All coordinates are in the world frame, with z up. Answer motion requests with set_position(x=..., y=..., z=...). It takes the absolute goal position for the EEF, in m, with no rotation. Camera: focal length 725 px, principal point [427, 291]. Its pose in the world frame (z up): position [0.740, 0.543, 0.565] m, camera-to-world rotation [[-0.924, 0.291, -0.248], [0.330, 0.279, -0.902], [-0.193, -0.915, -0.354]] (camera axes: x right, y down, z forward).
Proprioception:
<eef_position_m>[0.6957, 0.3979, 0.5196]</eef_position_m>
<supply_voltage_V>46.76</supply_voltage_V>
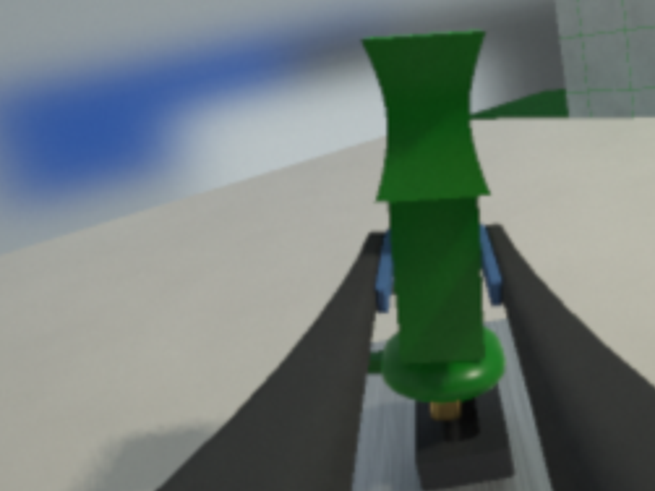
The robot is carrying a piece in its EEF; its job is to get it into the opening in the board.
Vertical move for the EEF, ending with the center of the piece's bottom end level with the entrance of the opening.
set_position(x=0.6957, y=0.3979, z=0.5171)
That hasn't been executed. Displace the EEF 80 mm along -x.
set_position(x=0.6157, y=0.3979, z=0.5196)
